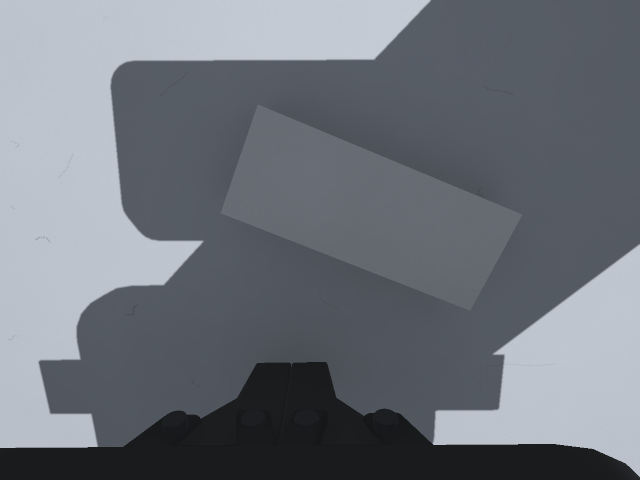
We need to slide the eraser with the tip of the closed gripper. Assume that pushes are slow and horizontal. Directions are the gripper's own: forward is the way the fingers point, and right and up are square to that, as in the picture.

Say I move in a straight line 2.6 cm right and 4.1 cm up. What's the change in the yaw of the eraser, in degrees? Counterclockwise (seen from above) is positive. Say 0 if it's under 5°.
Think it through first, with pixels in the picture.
The push goes from [292, 384] to [400, 224].
In the picture, it goes mostly up.
The center of mass is at [367, 208].
The push's line passes right of the center of mass.
Pushing up, right of the center of mass, turns it counterclockwise.
Answer: 23

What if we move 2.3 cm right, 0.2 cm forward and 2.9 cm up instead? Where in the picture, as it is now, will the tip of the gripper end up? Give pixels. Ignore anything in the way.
[382, 273]
